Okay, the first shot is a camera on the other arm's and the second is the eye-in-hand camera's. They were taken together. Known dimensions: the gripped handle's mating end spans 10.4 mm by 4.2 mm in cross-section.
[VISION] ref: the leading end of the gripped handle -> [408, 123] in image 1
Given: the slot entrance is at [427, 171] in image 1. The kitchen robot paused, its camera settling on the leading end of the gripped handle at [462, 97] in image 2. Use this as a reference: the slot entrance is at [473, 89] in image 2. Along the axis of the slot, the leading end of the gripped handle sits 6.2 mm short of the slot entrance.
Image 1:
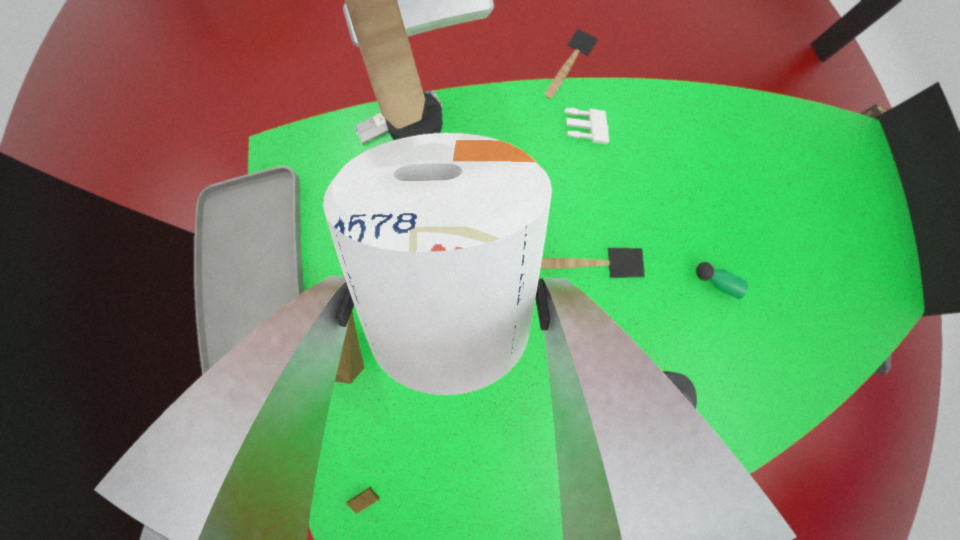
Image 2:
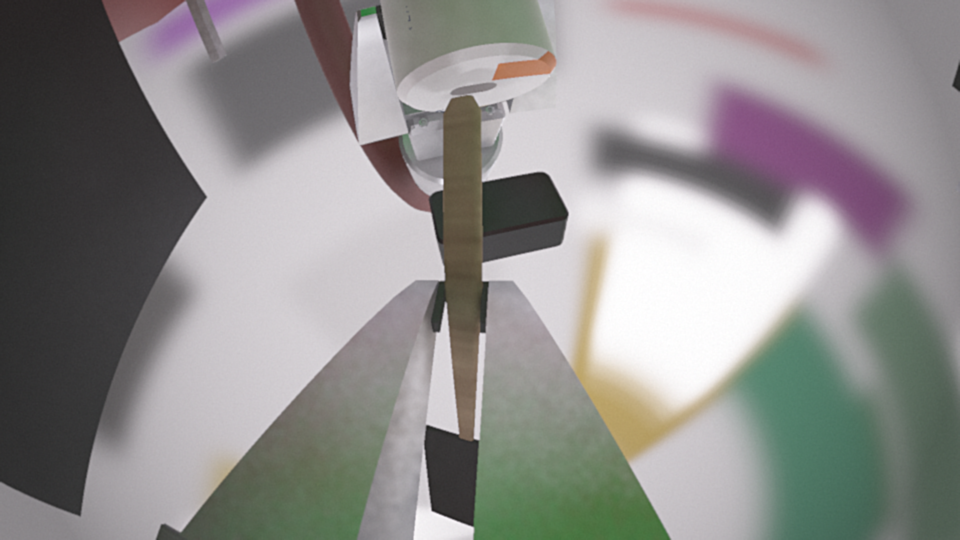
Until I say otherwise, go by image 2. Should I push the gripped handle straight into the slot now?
No. Tilt the gripped handle's tail end 11.7 deg right and 2.0 deg away from the camera, pivoting on its leading end. Roll it 32.4 deg clockwise, as seen from its tail end. Shift the gripped handle 3.6 mm right and 13.3 mm away from the camera. Then slide it straight in.
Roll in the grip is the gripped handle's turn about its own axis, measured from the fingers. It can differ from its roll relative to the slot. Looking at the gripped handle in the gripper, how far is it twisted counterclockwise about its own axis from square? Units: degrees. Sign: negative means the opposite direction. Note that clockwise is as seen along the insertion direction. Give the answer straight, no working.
23.3
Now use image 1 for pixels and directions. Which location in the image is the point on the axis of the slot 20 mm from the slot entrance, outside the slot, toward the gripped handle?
[420, 73]
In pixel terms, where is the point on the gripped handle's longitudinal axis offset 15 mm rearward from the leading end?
[389, 61]
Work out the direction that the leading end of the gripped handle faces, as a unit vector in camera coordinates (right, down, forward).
[0.20, 0.73, 0.66]
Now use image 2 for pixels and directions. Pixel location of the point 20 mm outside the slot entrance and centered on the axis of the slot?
[488, 153]
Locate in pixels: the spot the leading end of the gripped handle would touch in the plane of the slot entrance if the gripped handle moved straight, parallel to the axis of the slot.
[457, 76]
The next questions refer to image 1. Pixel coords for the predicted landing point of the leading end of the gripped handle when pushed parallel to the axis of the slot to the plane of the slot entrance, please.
[411, 148]
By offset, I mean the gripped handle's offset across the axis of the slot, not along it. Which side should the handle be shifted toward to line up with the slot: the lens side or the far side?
the lens side
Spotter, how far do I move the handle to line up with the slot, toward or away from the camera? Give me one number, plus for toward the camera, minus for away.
+13.4 mm
